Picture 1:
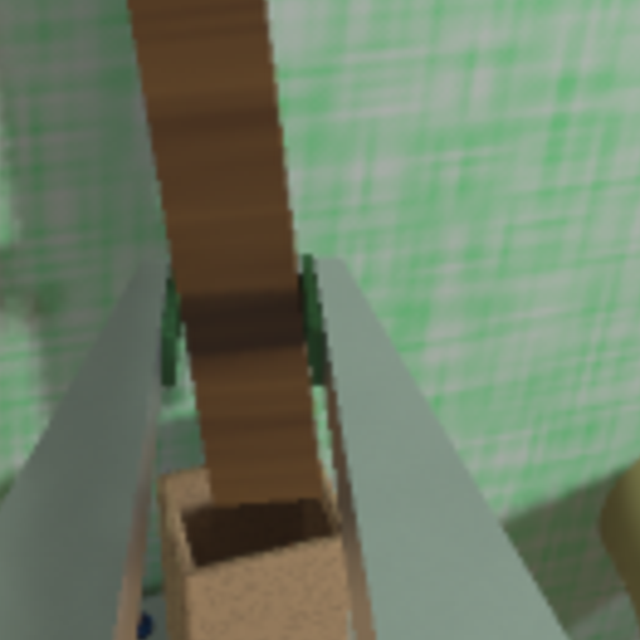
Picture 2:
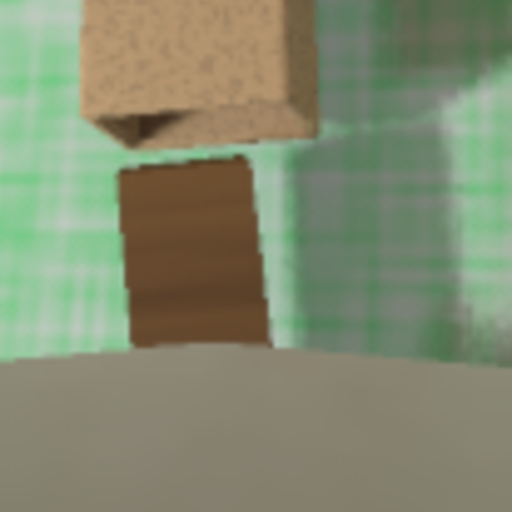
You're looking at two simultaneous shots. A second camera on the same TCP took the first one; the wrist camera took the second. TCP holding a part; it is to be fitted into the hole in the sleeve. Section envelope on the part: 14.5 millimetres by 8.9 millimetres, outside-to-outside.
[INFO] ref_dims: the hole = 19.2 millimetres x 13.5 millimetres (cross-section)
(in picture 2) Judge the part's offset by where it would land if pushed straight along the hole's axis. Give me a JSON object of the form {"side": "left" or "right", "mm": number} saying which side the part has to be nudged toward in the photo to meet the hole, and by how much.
{"side": "right", "mm": 2}
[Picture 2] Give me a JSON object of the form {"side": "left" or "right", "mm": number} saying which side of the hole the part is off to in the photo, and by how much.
{"side": "left", "mm": 2}
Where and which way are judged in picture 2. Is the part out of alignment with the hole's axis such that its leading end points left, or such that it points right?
left
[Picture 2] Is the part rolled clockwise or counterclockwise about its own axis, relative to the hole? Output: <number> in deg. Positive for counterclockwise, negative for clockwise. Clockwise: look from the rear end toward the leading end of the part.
-15
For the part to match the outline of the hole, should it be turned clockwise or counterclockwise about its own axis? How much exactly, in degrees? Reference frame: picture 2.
15 degrees counterclockwise
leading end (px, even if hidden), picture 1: [267, 480]
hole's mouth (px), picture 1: [251, 505]
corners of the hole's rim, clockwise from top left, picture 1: [171, 482], [304, 452], [334, 529], [193, 564]
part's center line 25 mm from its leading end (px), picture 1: [247, 335]
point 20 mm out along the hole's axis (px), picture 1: [248, 398]
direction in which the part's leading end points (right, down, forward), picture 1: [0.11, 0.89, 0.43]
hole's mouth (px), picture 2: [203, 128]
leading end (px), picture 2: [183, 166]
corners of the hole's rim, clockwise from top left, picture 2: [101, 119], [276, 105], [300, 135], [139, 148]
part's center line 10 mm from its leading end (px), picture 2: [192, 257]
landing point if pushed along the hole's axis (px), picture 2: [183, 129]
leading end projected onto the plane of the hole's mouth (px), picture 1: [268, 501]
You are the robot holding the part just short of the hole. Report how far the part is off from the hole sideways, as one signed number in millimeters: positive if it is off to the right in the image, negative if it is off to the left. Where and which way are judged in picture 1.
+2 mm
